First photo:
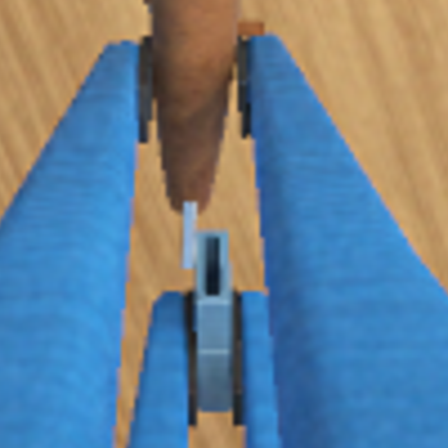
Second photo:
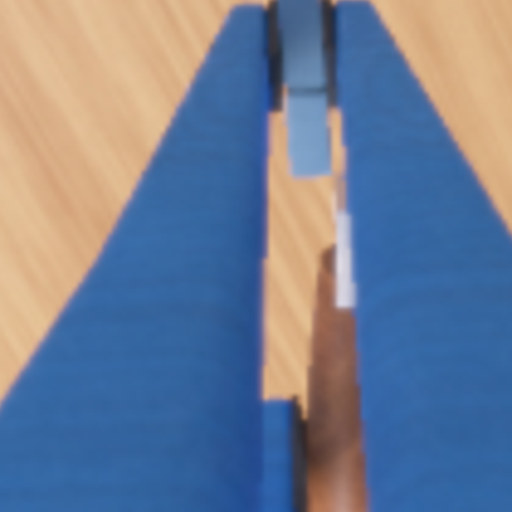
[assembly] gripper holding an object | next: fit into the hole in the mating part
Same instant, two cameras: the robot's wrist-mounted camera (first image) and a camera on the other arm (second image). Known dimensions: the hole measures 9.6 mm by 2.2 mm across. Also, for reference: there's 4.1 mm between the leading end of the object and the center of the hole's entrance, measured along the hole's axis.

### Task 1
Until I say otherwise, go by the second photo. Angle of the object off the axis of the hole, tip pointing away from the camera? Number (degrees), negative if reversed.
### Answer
-7
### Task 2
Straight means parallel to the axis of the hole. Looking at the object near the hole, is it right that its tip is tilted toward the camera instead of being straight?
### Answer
Yes
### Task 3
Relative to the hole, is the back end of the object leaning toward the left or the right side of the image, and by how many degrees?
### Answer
Toward the left side, 2 degrees
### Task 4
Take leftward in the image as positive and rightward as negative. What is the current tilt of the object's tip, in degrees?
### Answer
-2°
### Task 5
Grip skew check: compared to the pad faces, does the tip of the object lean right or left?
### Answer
right
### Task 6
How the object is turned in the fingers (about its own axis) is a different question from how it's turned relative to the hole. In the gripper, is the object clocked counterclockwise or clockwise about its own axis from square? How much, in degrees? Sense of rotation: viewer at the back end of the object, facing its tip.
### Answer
0°
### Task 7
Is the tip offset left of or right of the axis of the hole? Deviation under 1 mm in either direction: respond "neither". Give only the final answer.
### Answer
right
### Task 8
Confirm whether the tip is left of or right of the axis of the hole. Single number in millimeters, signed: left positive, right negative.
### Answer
-3.2
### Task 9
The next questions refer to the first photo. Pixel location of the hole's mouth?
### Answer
(212, 264)
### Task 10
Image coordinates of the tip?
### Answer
(187, 244)
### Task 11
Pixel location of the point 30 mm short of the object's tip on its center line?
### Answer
(192, 60)
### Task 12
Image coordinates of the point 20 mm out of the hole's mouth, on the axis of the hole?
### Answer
(210, 160)
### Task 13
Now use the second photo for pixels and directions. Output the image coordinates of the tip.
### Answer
(342, 191)
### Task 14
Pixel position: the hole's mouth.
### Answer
(311, 158)
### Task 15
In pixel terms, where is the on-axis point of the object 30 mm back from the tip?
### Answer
(349, 432)
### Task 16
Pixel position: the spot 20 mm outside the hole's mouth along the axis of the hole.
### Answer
(324, 330)
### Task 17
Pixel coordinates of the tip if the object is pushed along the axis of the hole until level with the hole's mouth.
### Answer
(339, 156)
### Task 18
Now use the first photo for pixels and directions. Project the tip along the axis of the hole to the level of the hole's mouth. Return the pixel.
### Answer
(187, 264)
